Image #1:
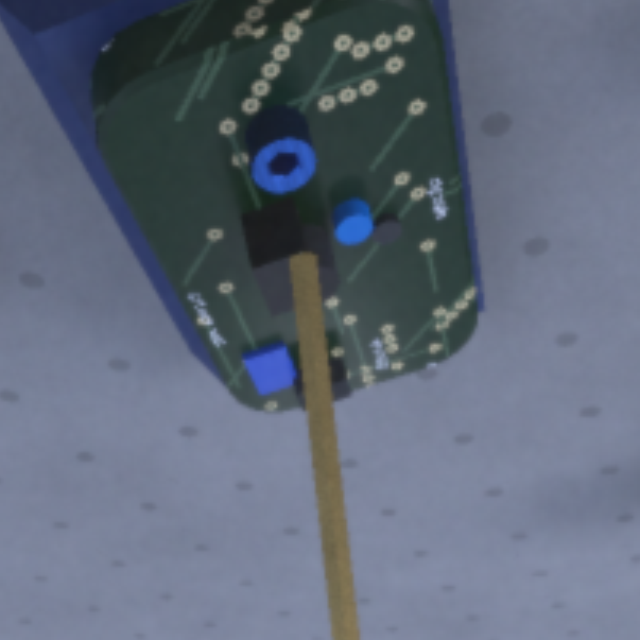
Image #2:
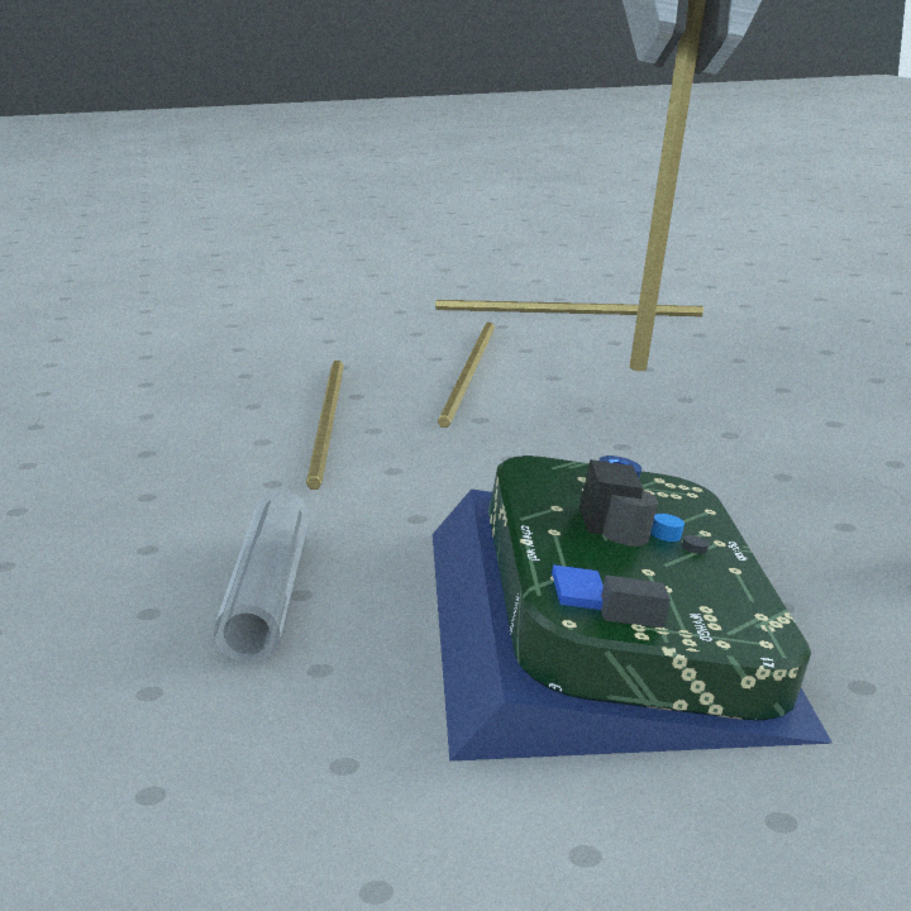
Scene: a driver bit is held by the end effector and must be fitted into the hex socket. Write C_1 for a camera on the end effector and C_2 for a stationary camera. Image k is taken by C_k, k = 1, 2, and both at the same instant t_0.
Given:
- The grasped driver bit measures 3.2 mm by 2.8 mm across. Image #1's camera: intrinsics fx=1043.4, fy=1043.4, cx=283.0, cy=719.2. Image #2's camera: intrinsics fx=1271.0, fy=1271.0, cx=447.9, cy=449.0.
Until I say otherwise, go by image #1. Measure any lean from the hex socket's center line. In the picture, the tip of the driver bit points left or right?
right
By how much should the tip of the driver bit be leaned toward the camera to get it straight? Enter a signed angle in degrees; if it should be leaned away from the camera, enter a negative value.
-13°
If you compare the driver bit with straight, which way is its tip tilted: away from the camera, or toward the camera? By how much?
Toward the camera, 13 degrees
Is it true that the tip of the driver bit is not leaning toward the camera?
No
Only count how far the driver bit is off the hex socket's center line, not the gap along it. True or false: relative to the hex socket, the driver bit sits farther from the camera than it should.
False
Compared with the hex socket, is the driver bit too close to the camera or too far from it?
Too close
